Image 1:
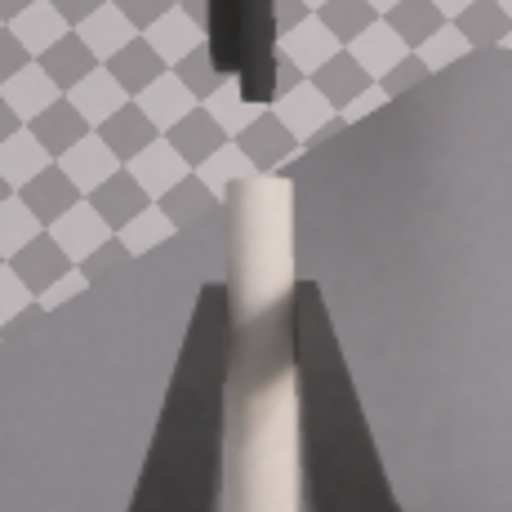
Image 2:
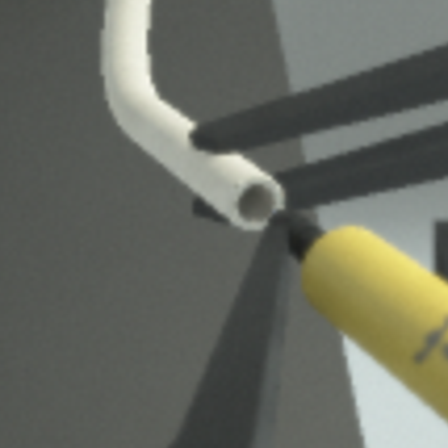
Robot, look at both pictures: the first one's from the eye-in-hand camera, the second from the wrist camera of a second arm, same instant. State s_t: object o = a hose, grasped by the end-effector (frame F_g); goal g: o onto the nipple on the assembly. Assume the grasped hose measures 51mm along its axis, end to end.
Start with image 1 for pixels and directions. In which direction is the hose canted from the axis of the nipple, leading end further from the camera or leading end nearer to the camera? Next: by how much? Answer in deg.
0°

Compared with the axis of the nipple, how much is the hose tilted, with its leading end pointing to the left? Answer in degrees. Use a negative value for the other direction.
0

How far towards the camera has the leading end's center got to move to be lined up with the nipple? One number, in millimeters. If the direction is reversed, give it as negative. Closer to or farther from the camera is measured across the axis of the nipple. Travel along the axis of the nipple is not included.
0
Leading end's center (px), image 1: (258, 180)
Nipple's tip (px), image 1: (257, 100)
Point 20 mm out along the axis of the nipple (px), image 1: (259, 274)
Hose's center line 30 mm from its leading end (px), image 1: (261, 447)
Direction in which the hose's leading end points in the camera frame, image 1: [-0.02, -0.99, 0.15]
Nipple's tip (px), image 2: (281, 223)
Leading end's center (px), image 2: (256, 203)
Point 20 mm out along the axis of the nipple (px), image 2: (228, 183)
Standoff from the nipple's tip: 9 mm
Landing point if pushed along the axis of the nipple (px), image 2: (282, 223)
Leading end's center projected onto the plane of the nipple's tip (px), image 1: (257, 100)
